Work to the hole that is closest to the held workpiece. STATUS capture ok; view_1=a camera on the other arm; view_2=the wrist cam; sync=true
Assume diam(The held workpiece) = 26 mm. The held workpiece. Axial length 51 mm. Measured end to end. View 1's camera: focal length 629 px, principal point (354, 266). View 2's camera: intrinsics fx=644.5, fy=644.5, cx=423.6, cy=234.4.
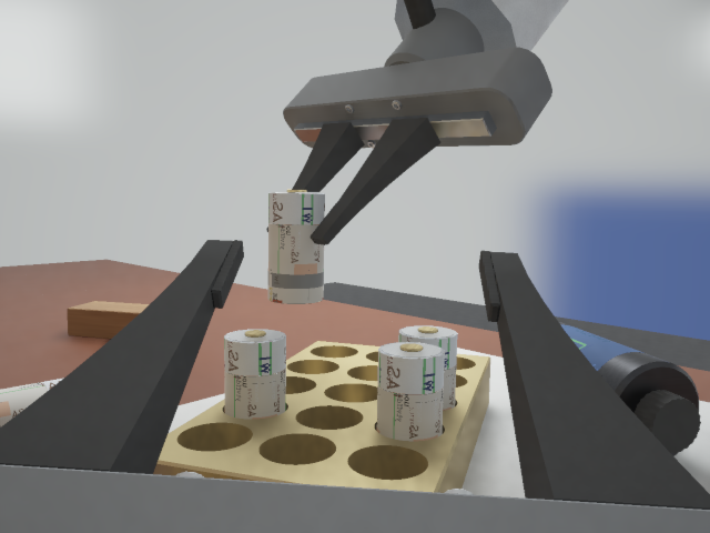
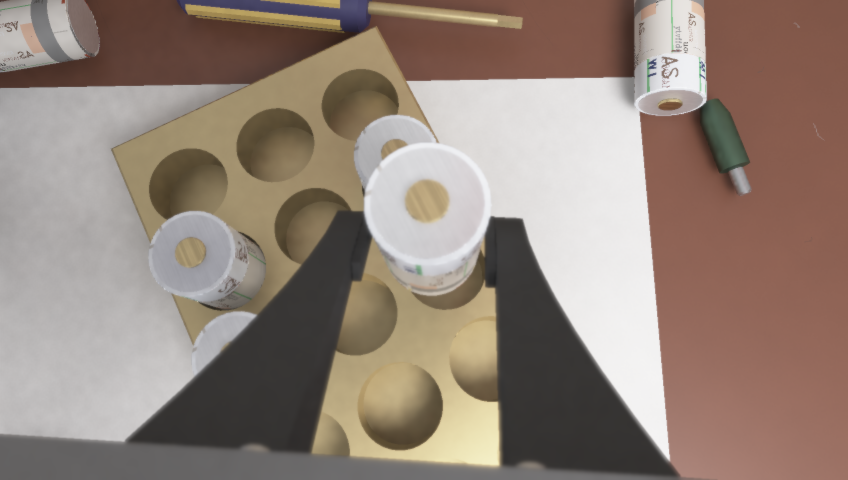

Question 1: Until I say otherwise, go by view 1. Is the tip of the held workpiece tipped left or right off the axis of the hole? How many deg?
0°
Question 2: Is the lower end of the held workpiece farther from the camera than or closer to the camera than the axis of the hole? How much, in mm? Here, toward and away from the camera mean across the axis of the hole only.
3 mm closer
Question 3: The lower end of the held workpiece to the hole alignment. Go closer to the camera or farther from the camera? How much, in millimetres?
3 mm farther
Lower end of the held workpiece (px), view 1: (295, 299)
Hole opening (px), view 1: (287, 384)
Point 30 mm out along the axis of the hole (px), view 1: (287, 323)
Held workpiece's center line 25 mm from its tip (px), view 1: (296, 246)
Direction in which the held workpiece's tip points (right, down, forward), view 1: [-0.02, 0.99, 0.13]
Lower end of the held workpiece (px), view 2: (431, 249)
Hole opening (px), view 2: (445, 268)
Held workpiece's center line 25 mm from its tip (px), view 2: (429, 229)
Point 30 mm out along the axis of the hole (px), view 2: (446, 252)
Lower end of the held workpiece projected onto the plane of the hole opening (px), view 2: (431, 272)
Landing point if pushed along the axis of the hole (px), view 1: (295, 386)
